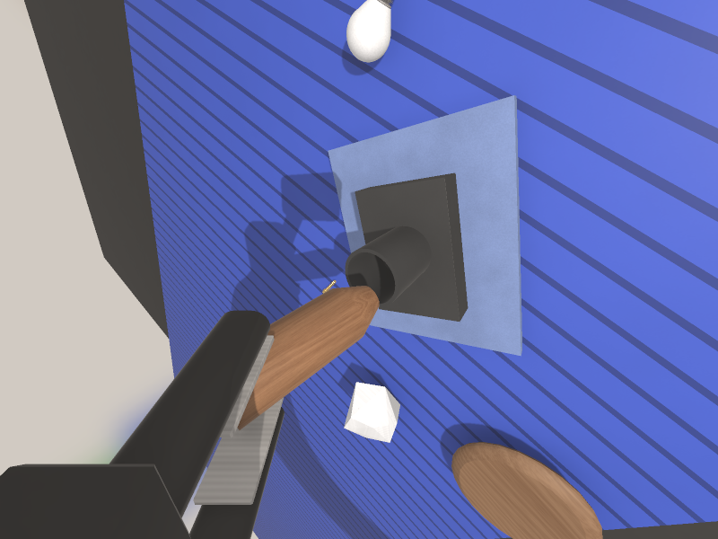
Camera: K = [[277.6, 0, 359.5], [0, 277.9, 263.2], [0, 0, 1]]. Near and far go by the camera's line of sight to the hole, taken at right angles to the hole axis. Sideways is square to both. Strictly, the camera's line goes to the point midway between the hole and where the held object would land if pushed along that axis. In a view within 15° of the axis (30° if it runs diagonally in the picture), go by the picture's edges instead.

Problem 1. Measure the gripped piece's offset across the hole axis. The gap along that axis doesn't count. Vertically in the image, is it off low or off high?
Low
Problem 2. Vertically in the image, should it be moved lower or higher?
Higher
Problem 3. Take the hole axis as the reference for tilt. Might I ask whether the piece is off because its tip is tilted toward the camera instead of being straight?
Yes
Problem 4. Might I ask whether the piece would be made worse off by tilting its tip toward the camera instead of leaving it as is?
Yes
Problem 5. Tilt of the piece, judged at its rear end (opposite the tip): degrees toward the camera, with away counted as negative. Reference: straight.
-14°
